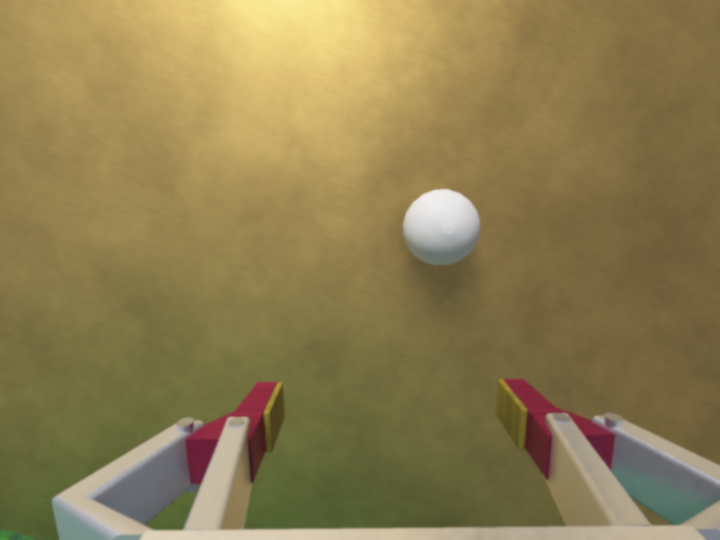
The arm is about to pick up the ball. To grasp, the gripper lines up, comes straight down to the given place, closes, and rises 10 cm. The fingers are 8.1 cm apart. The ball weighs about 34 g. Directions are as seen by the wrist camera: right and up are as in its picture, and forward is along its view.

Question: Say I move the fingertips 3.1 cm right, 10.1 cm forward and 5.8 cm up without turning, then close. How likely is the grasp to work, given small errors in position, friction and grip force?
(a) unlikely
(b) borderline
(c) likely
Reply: b

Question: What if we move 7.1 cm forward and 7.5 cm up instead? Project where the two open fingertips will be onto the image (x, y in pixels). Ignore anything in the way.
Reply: (311, 225) and (449, 223)

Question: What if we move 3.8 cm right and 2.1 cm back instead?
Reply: (388, 424) and (642, 421)

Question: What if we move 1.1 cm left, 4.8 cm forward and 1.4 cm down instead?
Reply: (282, 392) and (438, 390)

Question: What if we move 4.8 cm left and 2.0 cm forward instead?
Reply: (184, 382) and (368, 380)
